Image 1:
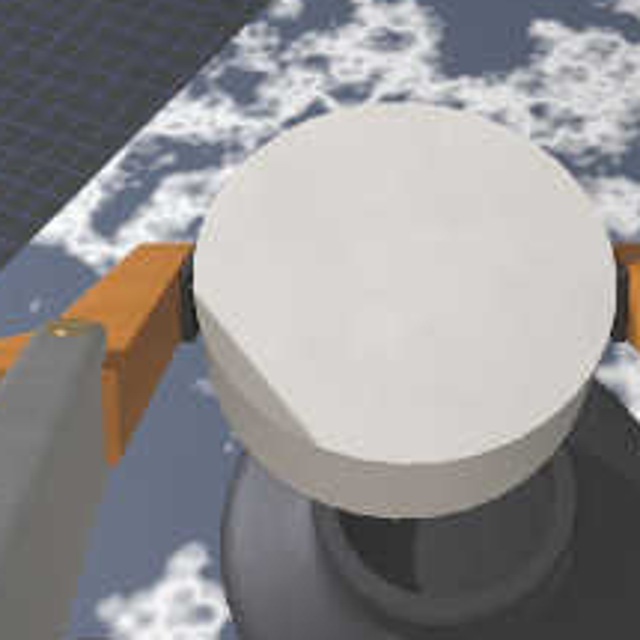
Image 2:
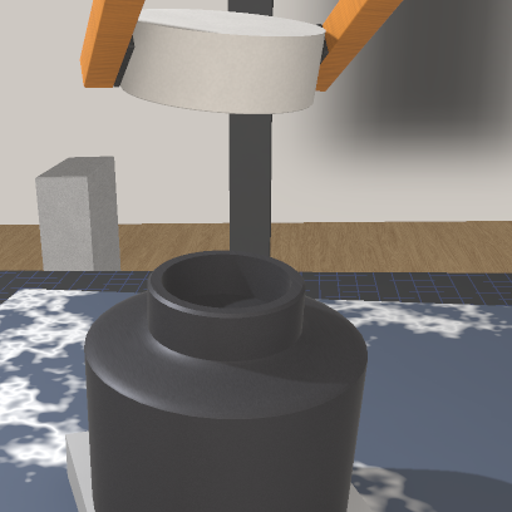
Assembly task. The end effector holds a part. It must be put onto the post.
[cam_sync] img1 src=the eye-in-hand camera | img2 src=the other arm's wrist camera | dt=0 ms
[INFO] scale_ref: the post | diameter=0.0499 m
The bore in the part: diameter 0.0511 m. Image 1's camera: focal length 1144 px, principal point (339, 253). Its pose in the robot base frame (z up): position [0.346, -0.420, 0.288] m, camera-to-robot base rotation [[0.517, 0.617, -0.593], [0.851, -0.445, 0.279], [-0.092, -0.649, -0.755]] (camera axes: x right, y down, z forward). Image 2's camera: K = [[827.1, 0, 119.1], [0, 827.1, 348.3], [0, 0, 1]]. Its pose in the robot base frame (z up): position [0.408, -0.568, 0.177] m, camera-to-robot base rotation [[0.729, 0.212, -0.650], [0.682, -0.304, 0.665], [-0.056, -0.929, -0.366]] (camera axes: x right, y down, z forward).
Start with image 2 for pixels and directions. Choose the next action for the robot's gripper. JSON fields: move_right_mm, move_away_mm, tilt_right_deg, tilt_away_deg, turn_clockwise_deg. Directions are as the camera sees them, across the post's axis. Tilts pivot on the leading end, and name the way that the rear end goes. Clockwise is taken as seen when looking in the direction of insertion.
{"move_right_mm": 4.8, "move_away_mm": 1.6, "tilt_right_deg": -5, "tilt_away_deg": -2, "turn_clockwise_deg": 0}
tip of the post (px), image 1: (443, 486)
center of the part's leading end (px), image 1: (398, 335)
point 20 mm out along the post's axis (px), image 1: (441, 443)
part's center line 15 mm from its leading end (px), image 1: (402, 280)
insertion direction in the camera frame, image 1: [0.10, 0.54, 0.84]
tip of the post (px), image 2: (225, 279)
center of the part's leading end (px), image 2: (216, 92)
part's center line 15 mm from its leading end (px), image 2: (222, 36)
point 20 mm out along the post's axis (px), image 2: (228, 219)
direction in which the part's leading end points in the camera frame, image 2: [-0.06, 0.88, 0.47]
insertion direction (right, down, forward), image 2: [0.03, 0.87, 0.49]
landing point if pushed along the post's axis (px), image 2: (210, 281)
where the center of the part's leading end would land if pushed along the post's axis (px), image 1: (416, 485)
